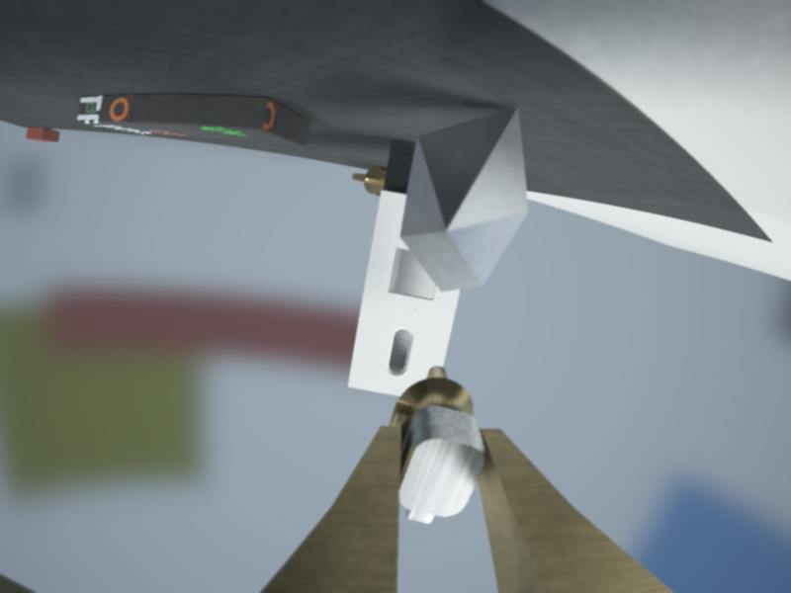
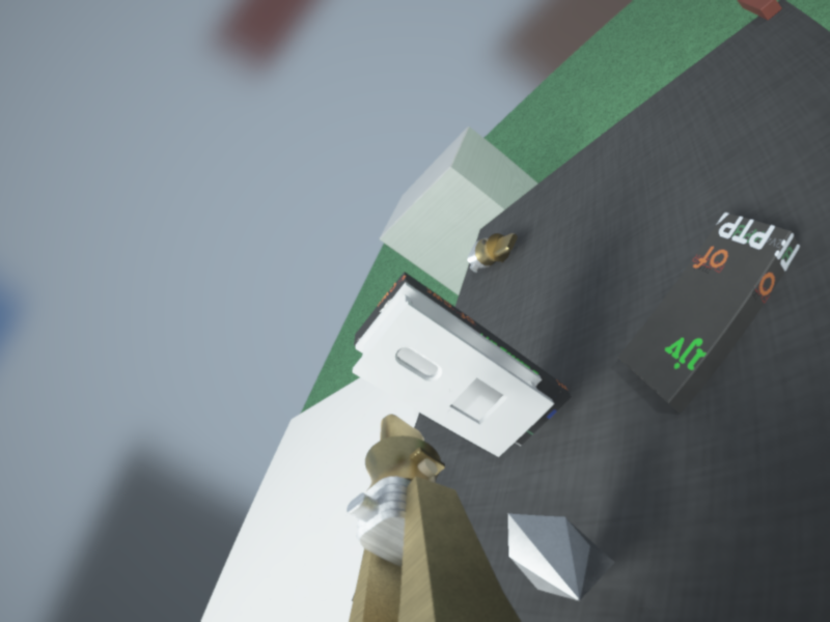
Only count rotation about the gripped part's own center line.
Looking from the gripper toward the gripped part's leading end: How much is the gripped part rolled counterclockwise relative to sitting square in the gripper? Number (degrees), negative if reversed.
-14
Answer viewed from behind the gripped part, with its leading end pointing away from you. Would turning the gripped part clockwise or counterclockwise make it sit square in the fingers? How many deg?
Counterclockwise, 14 deg
